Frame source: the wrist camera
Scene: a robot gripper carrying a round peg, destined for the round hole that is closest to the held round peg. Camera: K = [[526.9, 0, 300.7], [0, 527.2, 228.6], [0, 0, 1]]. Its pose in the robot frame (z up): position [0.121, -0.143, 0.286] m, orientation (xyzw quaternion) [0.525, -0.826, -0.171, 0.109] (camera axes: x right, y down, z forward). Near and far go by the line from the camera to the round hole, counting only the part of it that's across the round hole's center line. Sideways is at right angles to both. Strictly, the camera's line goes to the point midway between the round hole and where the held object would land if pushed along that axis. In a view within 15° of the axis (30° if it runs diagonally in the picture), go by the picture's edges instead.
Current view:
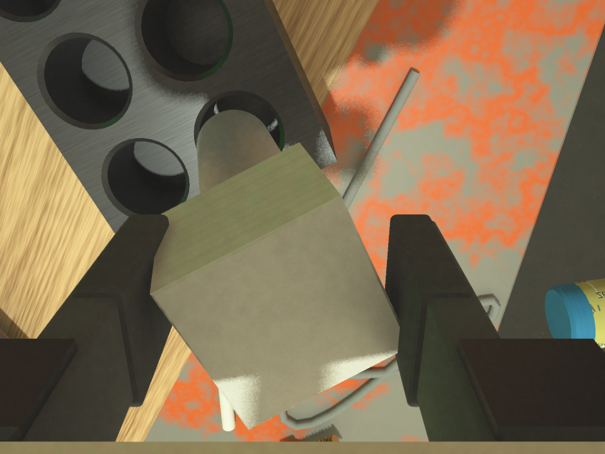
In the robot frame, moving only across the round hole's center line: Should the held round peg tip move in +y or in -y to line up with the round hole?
-y

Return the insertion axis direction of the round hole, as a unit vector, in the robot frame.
[0.00, 0.00, -1.00]

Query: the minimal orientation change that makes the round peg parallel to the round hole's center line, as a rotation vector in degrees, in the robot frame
[-10, 5, 0]

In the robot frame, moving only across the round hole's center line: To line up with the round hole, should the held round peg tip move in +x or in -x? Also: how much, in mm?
1.6 mm +x

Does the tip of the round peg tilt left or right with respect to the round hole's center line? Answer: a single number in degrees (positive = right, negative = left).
-10.1

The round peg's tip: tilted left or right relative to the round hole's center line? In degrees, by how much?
10.1° left

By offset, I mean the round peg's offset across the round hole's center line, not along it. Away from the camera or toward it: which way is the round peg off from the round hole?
away

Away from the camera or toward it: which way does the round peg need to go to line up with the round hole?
toward

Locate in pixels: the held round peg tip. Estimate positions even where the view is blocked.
(234, 147)

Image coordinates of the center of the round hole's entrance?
(239, 136)

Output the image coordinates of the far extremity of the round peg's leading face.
(220, 180)

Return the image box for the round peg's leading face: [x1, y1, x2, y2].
[196, 109, 271, 182]

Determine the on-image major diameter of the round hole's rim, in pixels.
83

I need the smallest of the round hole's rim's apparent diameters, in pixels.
78

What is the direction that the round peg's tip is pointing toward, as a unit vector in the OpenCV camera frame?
[-0.20, -0.39, 0.90]

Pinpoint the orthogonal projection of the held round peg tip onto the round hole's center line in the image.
(237, 141)

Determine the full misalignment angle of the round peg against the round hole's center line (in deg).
11.3
